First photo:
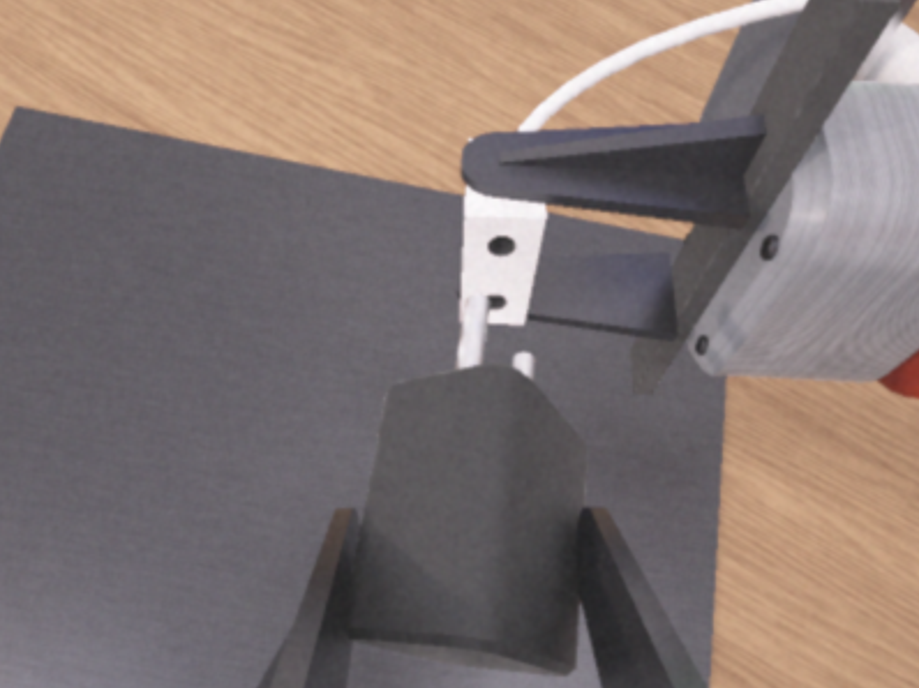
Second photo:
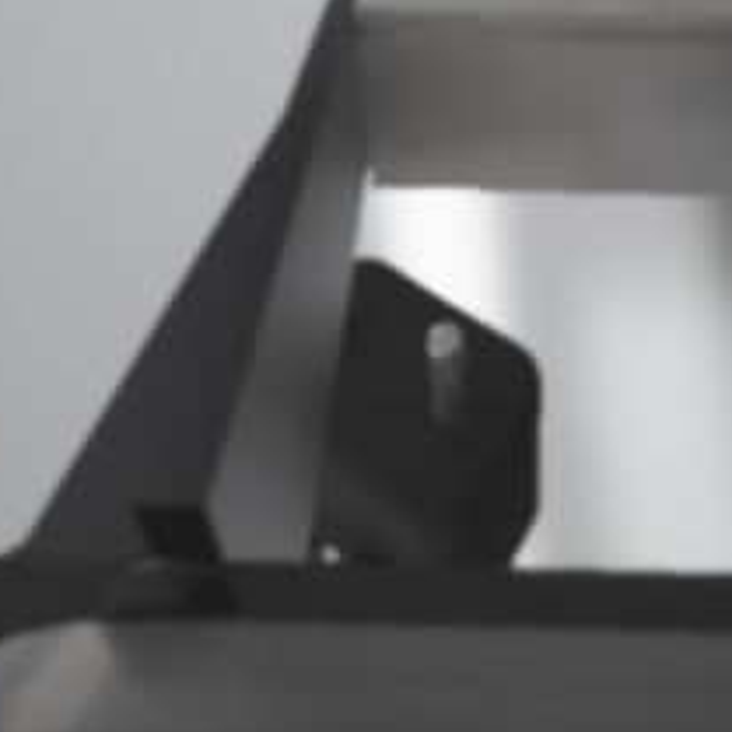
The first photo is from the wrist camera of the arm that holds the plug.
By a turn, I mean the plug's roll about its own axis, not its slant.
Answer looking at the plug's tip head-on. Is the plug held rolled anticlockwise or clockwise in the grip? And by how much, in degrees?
clockwise, 32°
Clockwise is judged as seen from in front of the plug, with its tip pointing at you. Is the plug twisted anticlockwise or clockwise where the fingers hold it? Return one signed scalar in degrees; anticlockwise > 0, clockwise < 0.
-32
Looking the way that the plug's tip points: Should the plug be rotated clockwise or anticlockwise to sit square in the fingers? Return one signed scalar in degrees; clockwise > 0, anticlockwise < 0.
32
